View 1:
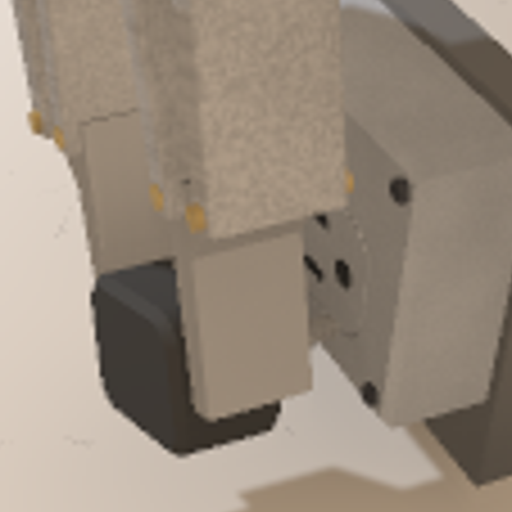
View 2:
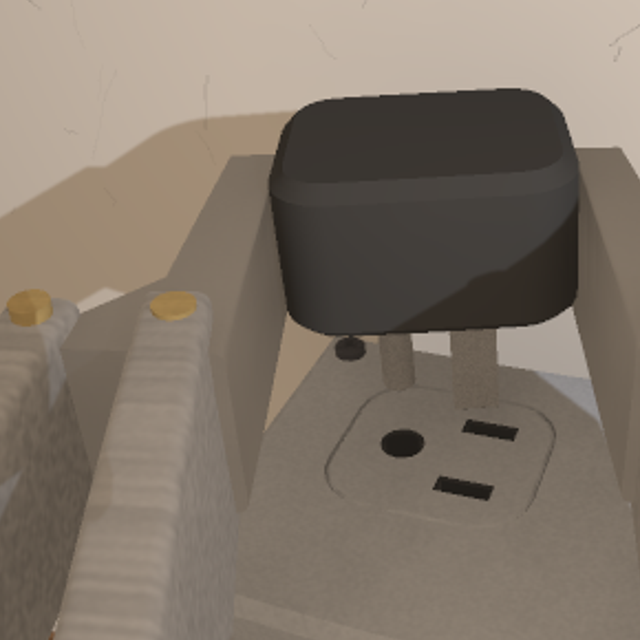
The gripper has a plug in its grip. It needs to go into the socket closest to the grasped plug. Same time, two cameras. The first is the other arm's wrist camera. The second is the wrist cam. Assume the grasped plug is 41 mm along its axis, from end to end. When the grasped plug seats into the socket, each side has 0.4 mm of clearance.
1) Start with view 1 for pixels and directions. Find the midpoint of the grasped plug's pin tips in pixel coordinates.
(318,317)

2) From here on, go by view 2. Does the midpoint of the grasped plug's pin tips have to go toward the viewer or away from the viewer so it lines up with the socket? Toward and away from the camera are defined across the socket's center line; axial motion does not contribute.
toward

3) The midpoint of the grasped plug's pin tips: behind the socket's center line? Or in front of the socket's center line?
behind

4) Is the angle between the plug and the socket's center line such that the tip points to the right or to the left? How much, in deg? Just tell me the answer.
right, 2°

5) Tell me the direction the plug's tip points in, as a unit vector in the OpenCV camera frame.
[0.04, 0.91, 0.41]

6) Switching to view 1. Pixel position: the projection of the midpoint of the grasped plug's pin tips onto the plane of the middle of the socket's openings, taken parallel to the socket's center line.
(333,313)

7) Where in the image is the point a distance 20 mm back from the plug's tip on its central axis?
(228,341)

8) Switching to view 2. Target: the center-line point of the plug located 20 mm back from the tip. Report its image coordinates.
(431,267)

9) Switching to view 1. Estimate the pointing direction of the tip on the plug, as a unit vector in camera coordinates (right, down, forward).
[0.89, -0.27, 0.37]

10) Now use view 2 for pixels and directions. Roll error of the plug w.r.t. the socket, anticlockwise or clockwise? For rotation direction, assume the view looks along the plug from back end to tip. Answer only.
anticlockwise

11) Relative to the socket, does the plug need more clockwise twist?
Yes.

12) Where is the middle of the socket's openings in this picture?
(442,451)

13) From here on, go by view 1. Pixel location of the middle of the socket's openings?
(328,256)

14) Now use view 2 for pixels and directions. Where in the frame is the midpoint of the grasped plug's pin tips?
(439,381)

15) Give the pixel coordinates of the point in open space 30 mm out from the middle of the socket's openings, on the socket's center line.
(434,270)

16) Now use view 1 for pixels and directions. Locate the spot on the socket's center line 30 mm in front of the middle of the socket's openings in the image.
(189,293)

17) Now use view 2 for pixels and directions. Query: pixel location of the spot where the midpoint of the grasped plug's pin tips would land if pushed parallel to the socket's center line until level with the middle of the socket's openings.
(440,398)
